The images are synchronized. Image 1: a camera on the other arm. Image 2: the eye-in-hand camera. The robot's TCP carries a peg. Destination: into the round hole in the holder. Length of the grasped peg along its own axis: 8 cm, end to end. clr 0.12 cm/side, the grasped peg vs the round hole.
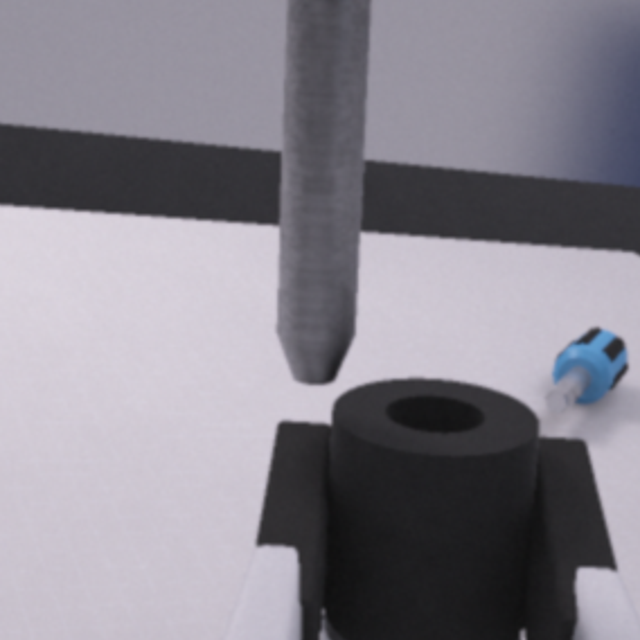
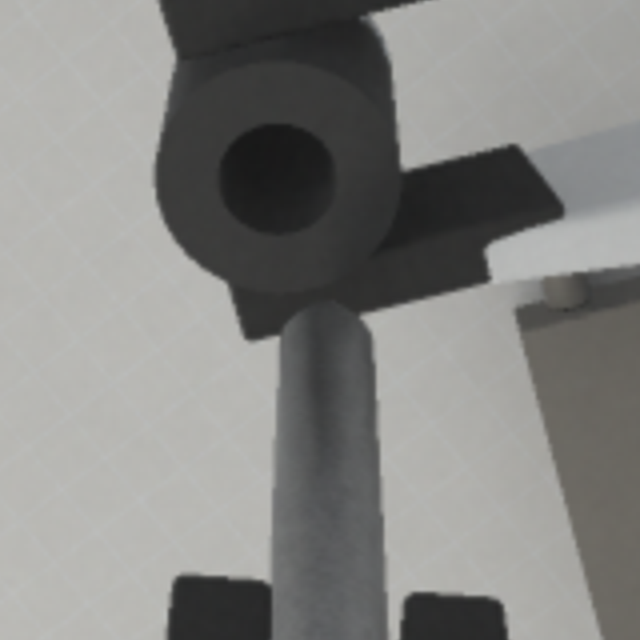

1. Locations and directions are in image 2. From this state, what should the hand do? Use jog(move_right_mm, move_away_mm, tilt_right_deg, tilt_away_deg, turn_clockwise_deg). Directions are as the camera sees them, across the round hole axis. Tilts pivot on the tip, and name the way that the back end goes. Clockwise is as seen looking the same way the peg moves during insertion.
jog(-4.8, -12.8, 0, 0, 0)
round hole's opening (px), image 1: (435, 413)
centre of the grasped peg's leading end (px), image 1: (314, 377)
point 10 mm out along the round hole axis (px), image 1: (440, 327)
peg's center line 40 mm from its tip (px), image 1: (328, 9)
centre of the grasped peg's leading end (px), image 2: (326, 324)
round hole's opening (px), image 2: (277, 179)
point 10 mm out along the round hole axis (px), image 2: (275, 219)
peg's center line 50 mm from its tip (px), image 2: (327, 611)
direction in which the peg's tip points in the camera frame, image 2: [0.06, -0.36, 0.93]
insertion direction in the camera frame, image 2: [0.06, -0.36, 0.93]
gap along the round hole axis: 4.0 mm
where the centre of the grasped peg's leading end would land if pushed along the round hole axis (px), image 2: (326, 306)
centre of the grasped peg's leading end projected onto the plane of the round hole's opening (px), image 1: (312, 412)
